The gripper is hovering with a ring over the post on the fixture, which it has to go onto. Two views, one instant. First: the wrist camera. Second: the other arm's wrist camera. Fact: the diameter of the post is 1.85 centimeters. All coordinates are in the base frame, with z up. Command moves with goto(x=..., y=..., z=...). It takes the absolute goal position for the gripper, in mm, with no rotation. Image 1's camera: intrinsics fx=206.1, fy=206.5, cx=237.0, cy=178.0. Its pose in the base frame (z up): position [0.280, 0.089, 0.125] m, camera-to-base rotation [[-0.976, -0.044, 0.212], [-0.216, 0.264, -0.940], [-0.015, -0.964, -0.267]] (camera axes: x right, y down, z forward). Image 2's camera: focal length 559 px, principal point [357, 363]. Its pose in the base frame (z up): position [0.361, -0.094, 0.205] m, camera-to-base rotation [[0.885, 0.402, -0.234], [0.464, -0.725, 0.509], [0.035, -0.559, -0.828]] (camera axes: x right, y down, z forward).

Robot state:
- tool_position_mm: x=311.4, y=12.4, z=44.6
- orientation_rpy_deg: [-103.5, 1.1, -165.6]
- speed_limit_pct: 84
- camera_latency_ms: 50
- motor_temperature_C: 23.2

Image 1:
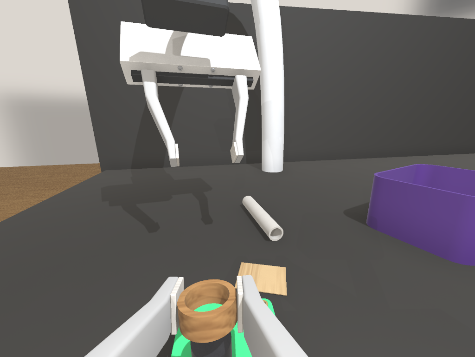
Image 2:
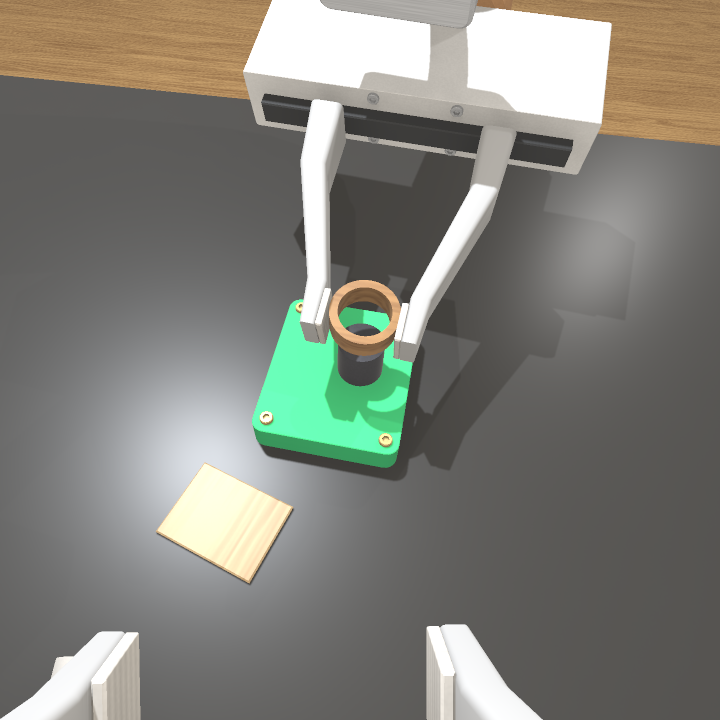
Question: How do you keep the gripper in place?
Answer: goto(x=311.4, y=12.4, z=44.6)
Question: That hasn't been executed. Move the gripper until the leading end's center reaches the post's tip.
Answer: goto(x=311.1, y=12.5, z=33.2)
